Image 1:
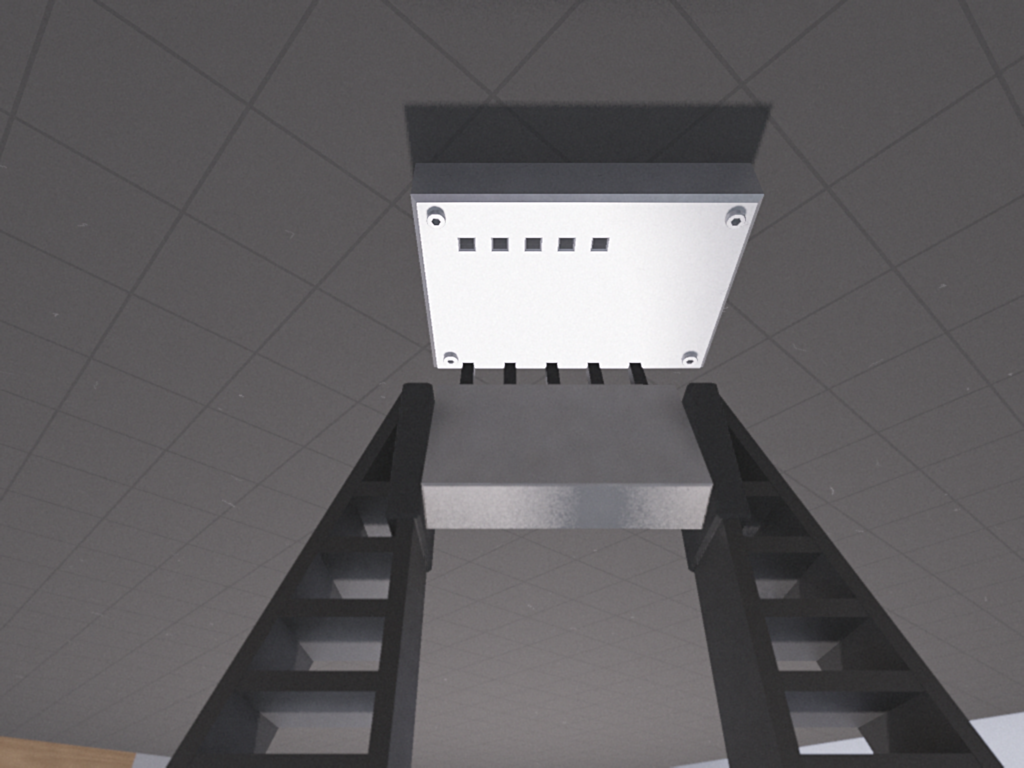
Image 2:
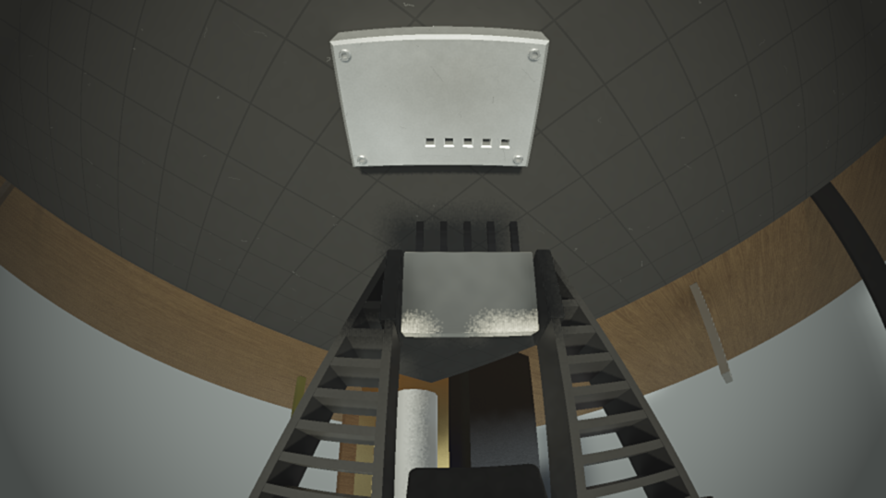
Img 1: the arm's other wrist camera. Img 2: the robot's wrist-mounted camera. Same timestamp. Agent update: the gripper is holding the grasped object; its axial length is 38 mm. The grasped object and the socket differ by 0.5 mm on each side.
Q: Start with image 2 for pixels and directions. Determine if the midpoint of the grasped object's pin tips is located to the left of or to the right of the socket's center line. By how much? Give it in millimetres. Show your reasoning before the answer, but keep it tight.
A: Leading end at x=467, y=222, socket at x=467, y=142
Gap along the axis ≈ 42.8 mm
Pushed straight in, it lands at x=462, y=151
Its miss has a component of 6.6 px to the left
Scale that way ≈ 2.34 px/mm
Offset = 6.6 / 2.34 = 2.8 mm
Answer: Left, 2.8 mm

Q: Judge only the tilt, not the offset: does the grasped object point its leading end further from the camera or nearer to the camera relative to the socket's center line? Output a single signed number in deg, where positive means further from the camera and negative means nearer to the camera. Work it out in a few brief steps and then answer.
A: If it were straight, the grasped object would be seen about 46° from end-on
It's seen about 64° from end-on
Its rear end leans 64 - 46 = 18° further from the camera, so its leading end points nearer to the camera
Answer: -18

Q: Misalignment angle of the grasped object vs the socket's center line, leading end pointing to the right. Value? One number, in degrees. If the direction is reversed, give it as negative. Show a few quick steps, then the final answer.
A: Leading end at x=467, y=222
30 mm back along its center line: x=469, y=309
If it were straight, that would be at x=471, y=298
The difference has a component of 3.3 px to the left
At about 3.33 px/mm, that's 3.3 / 3.33 = 1.0 mm
Its rear end leans asin(1.0 / 30) = 2° that way, so its leading end points to the right
Answer: 2

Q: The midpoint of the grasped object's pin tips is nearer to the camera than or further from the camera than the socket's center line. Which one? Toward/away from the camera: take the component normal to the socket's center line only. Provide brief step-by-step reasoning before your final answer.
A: Image 2: leading end at x=467, y=222, socket at x=467, y=142
Image 1: leading end at x=551, y=367, socket at x=533, y=244
Let g be the gap along the axis, d the offset away from image 2's camera, and s the offset to the right in image 2
s ≈ -2.8 mm
In image 2 it looks 27.1 mm out along the axis: 0.55 g + 0.84 d + 0.01 s = 27.1
In image 1 it looks 23.3 mm out along the axis: 0.63 g - 0.78 d + 0.04 s = 23.3
Solving: g = 42.6 mm, d = 4.4 mm
Answer: Further
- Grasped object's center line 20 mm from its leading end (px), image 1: x=557, y=430
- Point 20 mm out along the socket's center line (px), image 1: x=535, y=302
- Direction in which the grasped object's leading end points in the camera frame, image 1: [0.00, -0.55, 0.83]
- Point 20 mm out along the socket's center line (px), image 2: x=470, y=171
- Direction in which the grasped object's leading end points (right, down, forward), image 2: [0.00, -0.93, 0.38]
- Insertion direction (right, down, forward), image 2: [0.00, -0.77, 0.64]
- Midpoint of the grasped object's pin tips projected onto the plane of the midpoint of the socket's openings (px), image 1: x=543, y=228
